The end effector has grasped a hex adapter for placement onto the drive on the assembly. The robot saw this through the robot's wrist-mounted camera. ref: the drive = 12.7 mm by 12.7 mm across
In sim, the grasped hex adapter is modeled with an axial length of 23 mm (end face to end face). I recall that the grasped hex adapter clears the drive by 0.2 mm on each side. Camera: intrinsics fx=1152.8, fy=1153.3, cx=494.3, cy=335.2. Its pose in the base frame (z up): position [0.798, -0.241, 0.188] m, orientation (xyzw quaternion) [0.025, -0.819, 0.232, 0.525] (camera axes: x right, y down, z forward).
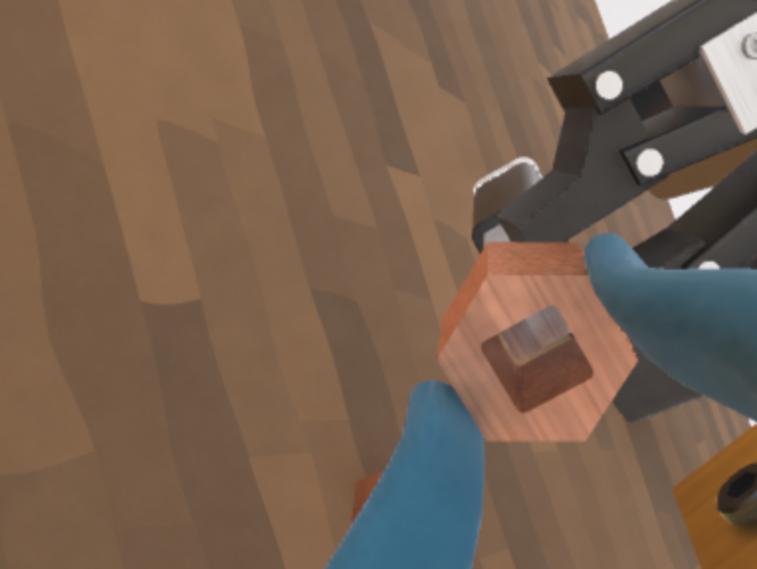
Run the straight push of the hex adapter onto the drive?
Yes. It's lined up and straight, so slide it straight on.
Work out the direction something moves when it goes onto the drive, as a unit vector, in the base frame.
[-0.72, -0.65, -0.23]
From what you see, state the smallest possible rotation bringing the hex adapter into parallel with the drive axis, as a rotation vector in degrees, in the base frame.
[0, 0, 0]
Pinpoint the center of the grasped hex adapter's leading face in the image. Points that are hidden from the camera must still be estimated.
[531, 317]
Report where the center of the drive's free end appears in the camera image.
[531, 313]
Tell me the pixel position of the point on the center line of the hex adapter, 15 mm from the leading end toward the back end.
[535, 344]
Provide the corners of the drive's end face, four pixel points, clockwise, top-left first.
[480, 300], [545, 264], [581, 326], [516, 361]
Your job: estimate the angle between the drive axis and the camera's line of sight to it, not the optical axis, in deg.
16°
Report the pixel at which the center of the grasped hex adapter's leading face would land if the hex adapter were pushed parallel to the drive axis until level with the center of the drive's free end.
[531, 313]
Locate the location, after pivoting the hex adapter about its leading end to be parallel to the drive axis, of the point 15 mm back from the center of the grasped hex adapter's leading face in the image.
[535, 344]
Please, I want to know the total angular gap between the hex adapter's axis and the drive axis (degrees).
0°
